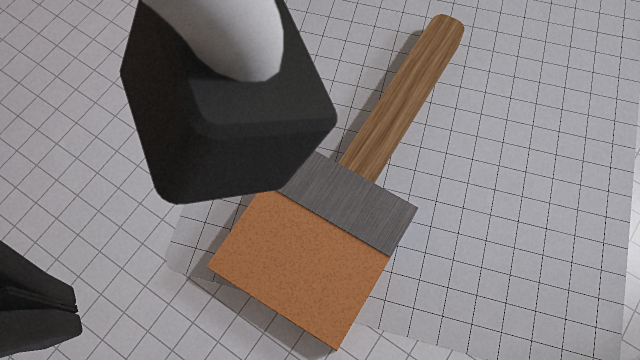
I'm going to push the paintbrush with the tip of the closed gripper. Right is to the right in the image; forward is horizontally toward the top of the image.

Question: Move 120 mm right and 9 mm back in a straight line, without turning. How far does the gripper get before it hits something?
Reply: All the way
